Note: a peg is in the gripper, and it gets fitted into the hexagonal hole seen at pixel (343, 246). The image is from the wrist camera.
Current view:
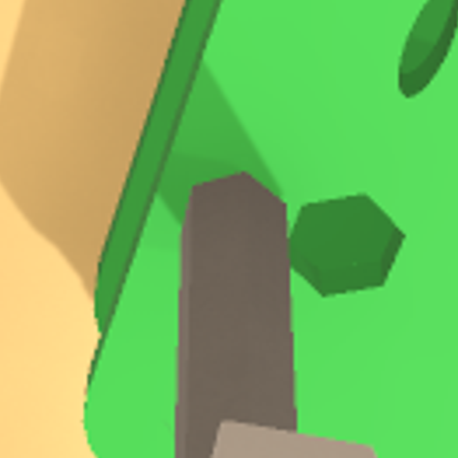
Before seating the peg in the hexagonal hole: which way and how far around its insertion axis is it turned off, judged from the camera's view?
counterclockwise 6°
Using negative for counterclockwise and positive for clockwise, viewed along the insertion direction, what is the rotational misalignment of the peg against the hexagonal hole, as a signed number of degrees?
-6°
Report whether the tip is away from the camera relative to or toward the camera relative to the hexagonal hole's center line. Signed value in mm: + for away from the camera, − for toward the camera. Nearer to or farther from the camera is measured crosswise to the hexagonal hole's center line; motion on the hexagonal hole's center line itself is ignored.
-4.2
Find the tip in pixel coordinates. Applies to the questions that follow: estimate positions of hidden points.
(233, 214)
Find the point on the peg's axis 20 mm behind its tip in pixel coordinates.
(234, 336)
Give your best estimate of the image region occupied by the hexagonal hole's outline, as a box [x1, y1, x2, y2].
[283, 194, 402, 295]
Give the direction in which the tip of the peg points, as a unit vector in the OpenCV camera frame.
[-0.04, -0.65, 0.76]
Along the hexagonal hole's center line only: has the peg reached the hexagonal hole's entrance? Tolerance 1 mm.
Yes
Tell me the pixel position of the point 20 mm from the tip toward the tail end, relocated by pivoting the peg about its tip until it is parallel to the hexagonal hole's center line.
(234, 331)
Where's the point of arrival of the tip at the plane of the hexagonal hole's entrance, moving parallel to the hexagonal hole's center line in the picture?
(233, 213)
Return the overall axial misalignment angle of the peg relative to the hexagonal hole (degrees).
1°
